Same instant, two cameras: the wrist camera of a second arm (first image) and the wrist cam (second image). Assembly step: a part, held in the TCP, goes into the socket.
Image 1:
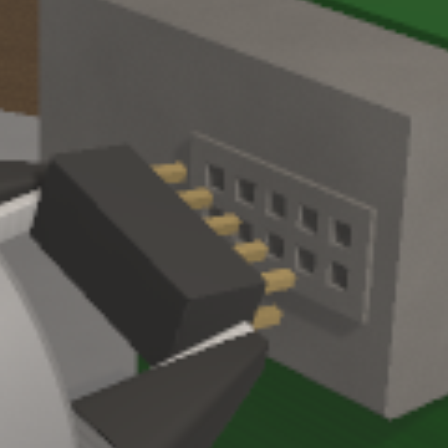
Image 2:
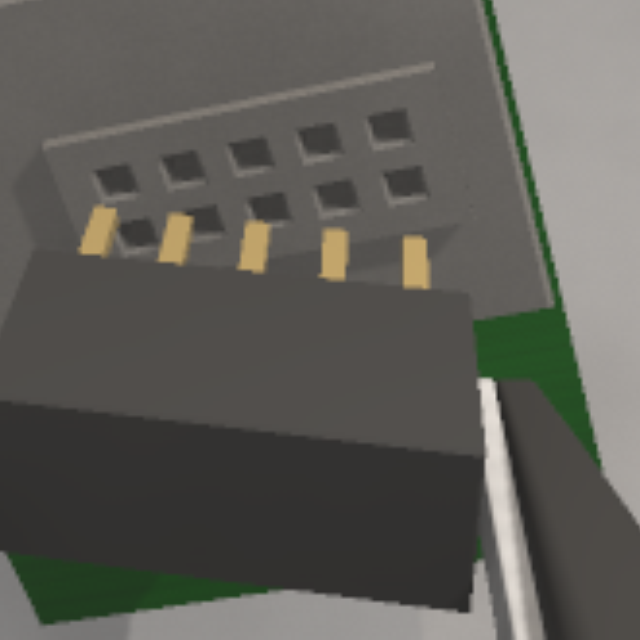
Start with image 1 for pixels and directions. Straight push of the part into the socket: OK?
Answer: No. Tilt the part's tail end 6° down in the image, pivoting on its leading end. Twist it 16° counterclockwise, as seen from its tail end. Then slide it straight in.

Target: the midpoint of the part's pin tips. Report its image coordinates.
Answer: (228, 241)

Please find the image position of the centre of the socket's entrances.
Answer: (274, 226)

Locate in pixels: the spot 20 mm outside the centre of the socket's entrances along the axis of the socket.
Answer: (191, 254)

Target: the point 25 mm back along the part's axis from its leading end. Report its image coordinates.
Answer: (113, 264)

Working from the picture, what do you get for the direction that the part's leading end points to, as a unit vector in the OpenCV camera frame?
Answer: [0.72, -0.17, 0.68]

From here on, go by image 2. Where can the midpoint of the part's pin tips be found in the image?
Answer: (256, 263)

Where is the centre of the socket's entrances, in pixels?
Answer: (259, 184)

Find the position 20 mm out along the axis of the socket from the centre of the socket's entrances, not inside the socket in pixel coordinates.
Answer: (254, 334)

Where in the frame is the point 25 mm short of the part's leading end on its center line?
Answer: (225, 485)

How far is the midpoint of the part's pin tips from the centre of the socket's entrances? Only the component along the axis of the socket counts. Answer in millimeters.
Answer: 11.3 mm

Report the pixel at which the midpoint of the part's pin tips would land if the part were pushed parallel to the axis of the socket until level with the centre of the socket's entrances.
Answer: (259, 184)

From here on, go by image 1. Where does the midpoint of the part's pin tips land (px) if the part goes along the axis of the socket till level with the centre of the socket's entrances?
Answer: (274, 226)

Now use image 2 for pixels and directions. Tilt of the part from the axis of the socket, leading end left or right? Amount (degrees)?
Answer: right, 5°

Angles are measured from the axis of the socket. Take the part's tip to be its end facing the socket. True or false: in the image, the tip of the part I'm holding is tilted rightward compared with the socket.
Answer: True
